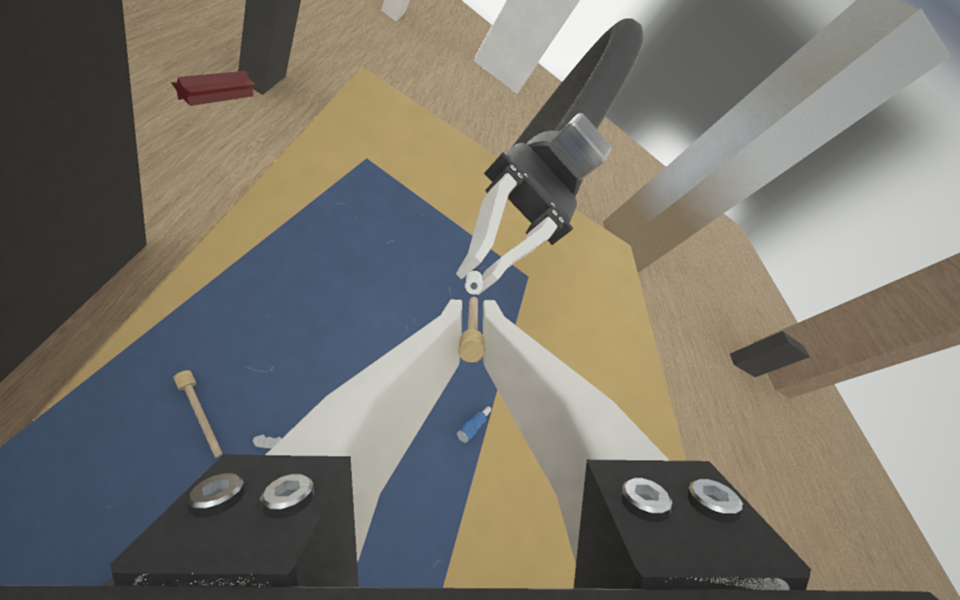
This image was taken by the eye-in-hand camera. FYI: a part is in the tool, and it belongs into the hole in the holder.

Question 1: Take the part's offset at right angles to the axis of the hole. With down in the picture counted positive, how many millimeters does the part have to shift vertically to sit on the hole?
-3.1 mm

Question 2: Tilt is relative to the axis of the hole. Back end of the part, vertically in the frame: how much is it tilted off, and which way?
3°, down

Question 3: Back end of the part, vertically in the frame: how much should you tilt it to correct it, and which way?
3°, up
